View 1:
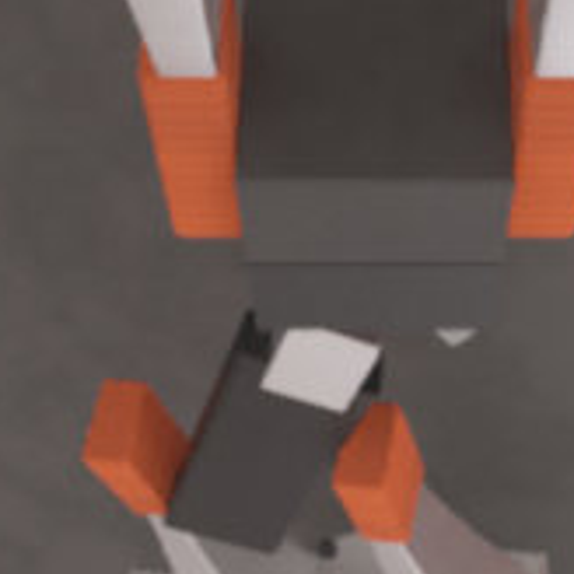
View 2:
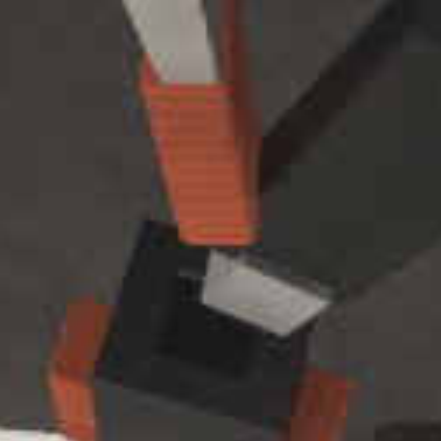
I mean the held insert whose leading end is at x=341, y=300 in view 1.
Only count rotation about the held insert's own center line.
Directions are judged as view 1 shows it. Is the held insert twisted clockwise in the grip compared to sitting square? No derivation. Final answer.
No
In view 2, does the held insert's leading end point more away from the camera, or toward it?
Away
